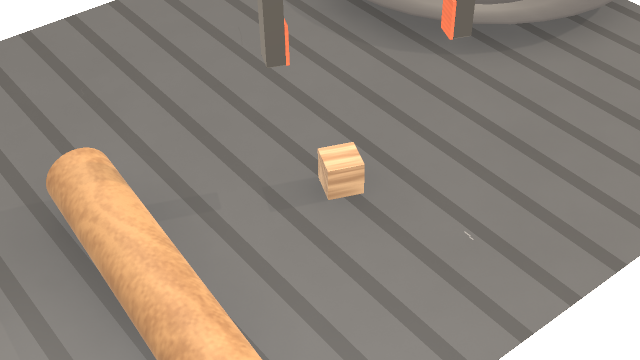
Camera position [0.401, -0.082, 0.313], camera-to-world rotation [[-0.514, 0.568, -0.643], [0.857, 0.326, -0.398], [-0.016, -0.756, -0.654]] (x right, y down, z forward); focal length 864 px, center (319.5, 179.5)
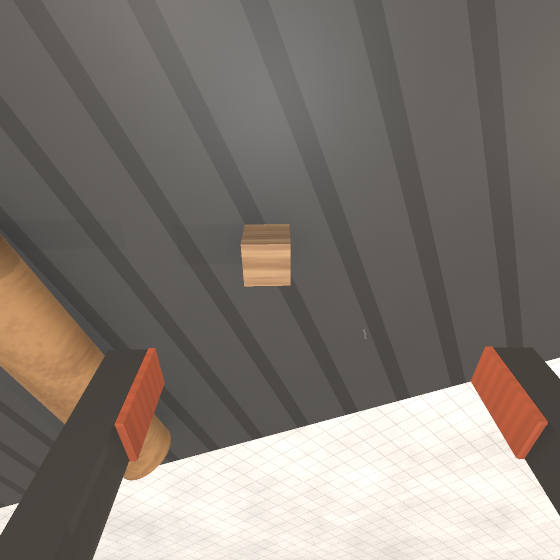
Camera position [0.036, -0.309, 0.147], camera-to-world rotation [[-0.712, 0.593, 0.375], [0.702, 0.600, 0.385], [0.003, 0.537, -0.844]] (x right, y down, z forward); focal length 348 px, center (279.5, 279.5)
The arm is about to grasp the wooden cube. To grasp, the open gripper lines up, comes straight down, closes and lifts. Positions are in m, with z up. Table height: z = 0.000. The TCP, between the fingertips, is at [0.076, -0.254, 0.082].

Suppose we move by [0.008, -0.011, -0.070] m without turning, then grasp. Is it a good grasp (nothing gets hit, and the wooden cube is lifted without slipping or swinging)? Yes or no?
Yes

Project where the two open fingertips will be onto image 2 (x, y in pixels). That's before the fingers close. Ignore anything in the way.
[174, 239] and [367, 238]

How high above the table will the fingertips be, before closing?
0.012 m

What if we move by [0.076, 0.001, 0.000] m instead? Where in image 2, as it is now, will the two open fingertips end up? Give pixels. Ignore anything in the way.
[33, 477] and [273, 476]

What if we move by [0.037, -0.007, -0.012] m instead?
[87, 383] and [343, 382]
